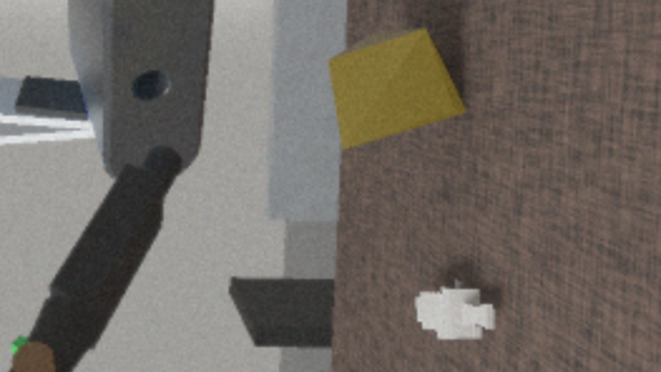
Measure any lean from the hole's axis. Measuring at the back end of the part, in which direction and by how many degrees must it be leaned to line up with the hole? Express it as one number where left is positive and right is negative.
-37°
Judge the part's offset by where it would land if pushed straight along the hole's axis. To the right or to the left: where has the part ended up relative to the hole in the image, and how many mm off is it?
To the left, 1 mm
